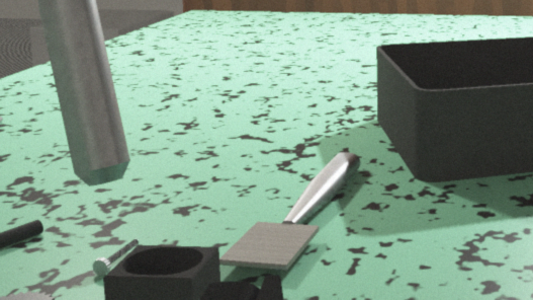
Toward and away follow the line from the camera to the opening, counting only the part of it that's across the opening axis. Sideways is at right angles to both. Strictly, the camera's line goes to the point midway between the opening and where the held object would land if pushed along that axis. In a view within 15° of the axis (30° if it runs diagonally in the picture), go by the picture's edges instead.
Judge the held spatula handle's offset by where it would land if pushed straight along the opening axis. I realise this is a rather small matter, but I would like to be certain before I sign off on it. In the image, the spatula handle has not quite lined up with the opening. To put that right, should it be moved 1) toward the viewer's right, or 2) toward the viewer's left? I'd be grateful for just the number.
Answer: 1

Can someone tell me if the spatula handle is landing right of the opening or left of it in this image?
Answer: It's landing left of it.

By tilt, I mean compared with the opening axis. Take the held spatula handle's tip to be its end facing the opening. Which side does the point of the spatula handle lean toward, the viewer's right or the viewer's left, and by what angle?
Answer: The viewer's right, 7.4°

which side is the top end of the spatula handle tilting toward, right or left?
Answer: left

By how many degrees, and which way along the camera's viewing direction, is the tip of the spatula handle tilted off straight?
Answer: 15.7° toward the camera

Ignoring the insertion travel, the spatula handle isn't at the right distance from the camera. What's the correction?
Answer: Move it farther from the camera.
